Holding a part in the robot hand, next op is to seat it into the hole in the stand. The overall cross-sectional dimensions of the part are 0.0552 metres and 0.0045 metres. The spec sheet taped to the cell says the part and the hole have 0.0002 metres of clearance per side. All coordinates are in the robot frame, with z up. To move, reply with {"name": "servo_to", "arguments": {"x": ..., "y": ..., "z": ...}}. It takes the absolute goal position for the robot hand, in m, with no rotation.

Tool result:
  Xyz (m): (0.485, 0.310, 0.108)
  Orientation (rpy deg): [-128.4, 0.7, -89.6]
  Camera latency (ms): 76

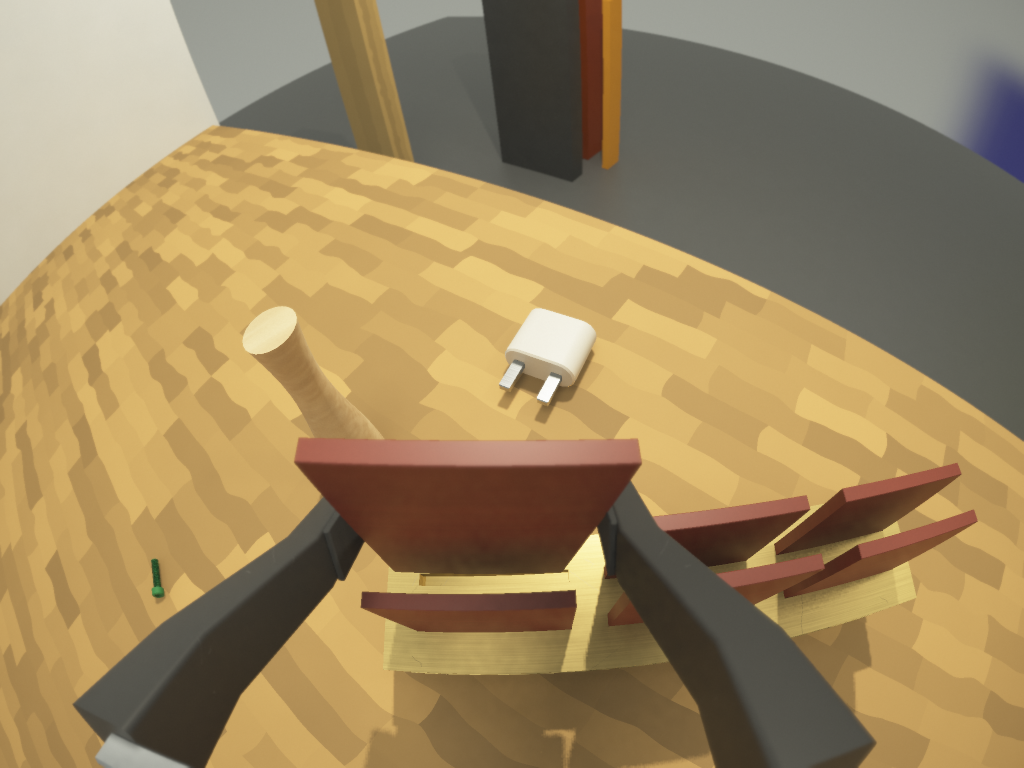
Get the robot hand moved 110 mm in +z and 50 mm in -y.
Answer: {"name": "servo_to", "arguments": {"x": 0.485, "y": 0.260, "z": 0.218}}
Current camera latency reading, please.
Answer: 76 ms
